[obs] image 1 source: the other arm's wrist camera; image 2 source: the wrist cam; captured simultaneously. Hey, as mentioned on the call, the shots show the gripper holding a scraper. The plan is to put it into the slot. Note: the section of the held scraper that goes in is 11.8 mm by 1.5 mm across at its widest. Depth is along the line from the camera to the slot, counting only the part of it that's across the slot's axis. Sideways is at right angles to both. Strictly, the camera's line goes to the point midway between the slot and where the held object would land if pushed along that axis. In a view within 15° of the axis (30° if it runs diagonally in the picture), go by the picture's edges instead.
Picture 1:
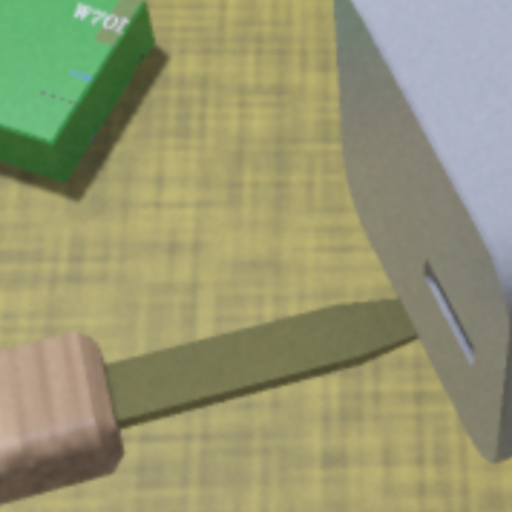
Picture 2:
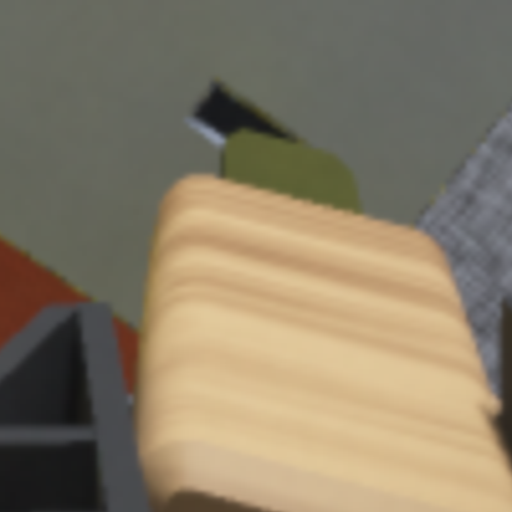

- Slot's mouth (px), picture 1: (448, 311)
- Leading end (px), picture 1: (409, 318)
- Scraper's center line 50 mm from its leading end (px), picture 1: (21, 420)
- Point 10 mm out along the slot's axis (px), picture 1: (379, 337)
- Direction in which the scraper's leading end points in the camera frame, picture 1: [0.94, -0.26, 0.22]
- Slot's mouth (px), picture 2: (264, 144)
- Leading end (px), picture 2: (285, 144)
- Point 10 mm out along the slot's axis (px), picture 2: (276, 174)
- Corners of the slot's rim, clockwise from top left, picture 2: (217, 87), (334, 170), (310, 200), (193, 118)
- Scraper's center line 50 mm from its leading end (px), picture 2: (301, 291)
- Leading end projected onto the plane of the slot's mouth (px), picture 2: (277, 127)
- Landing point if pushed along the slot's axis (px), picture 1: (449, 303)

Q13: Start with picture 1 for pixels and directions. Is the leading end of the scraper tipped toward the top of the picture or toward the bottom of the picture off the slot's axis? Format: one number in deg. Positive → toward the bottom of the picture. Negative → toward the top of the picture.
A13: 5

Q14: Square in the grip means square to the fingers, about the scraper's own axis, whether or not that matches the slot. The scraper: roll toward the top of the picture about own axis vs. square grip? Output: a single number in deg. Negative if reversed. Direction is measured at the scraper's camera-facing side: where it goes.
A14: -15

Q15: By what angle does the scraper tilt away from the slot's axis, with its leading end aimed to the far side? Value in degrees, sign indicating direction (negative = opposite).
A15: -4

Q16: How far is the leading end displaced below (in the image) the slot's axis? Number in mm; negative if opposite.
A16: -1.0

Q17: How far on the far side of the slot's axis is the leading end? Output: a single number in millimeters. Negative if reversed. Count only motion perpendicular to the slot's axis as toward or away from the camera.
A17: -1.9

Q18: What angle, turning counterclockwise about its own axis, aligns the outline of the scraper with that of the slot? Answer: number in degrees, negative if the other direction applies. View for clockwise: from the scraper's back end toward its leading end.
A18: -22

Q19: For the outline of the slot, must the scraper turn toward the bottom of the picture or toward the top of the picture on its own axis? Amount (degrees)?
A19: Down, 22°

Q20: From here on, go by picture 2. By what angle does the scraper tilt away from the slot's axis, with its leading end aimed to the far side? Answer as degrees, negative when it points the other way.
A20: 5

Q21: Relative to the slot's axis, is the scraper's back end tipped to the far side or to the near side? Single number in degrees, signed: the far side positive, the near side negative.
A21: -5
